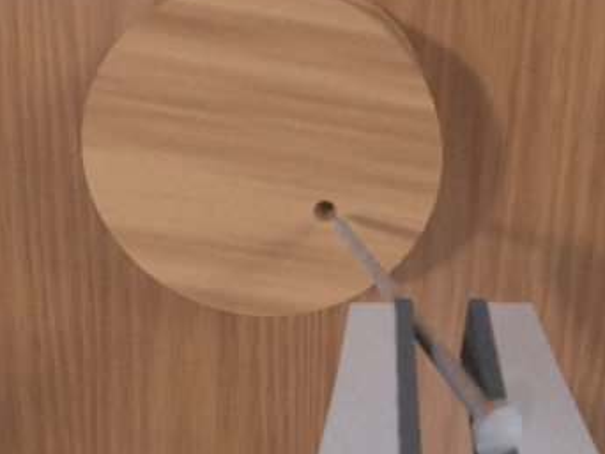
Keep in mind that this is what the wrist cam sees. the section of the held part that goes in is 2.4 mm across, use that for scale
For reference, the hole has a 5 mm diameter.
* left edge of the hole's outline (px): [313, 209]
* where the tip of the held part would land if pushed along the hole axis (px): [335, 209]
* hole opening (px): [325, 211]
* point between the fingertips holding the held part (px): [437, 326]
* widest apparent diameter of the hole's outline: 23 px
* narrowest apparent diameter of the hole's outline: 21 px
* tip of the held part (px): [334, 216]
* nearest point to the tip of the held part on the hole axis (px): [323, 218]

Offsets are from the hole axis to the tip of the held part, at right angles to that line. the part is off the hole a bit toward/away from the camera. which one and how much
toward, 0.8 mm

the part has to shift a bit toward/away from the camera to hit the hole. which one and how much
away, 0.8 mm

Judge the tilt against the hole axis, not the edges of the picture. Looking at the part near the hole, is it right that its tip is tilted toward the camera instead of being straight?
No

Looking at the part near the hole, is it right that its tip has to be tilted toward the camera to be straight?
Yes
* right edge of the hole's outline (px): [336, 213]
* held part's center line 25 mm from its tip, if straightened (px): [318, 308]
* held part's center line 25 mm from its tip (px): [379, 276]

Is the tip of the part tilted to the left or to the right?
The tip is tilted to the left.

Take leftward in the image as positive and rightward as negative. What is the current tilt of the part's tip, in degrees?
20°
